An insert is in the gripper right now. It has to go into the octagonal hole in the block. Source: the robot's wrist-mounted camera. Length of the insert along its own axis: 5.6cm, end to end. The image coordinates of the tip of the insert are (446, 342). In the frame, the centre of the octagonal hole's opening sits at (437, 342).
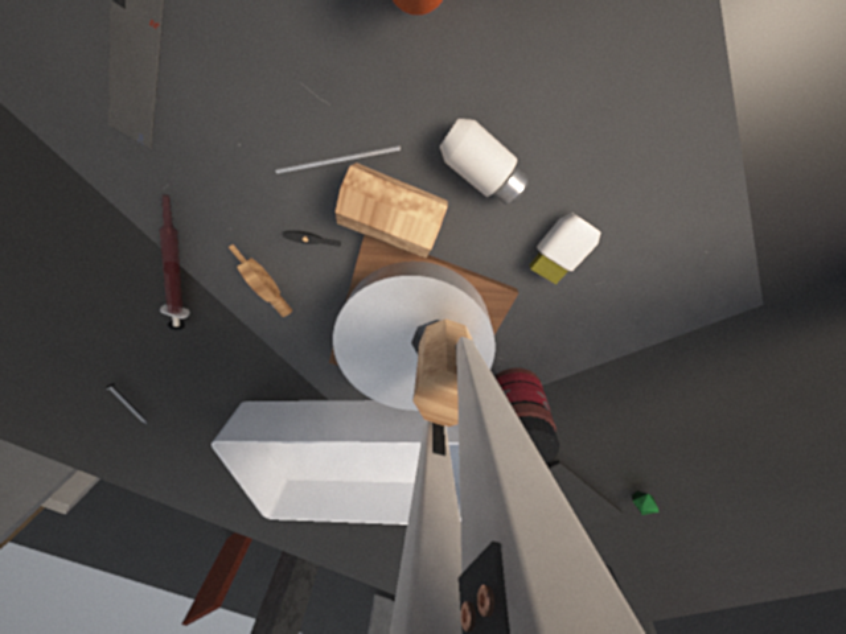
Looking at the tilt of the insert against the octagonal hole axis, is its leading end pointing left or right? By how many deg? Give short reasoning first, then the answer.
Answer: Leading end at (446, 342)
50 mm back along its center line: (447, 392)
If it were straight, that would be at (447, 396)
The difference has a component of 0.0 px right
At about 1.95 px/mm, that's 0.0 / 1.95 = 0.0 mm
Its tail end leans asin(0.0 / 50) = 0° that way
Final answer: 0 degrees
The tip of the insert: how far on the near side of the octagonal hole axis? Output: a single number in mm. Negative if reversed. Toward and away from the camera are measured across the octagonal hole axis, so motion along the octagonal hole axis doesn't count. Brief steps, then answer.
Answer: Leading end at (446, 342), octagonal hole at (437, 342)
Gap along the axis ≈ 1.2 mm
Pushed straight in, it lands at (446, 341)
Its miss has a component of 1.0 px to the near side
Scale that way ≈ 1.27 px/mm
Offset = 1.0 / 1.27 = 0.8 mm
Final answer: 0.8
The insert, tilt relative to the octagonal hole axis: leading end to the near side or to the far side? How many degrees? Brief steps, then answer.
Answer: If it were straight, the insert would be seen about 33° from end-on
It's seen about 31° from end-on
Its tail end leans 33 - 31 = 2° to the near side, so its leading end points to the far side
Final answer: 2 degrees to the far side
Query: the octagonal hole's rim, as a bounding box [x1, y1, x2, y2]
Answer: [411, 320, 463, 363]
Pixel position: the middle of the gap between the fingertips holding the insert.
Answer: (448, 370)
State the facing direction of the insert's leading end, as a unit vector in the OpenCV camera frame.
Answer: [0.05, -0.44, 0.90]
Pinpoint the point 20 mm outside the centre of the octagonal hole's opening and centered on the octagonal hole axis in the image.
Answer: (437, 361)
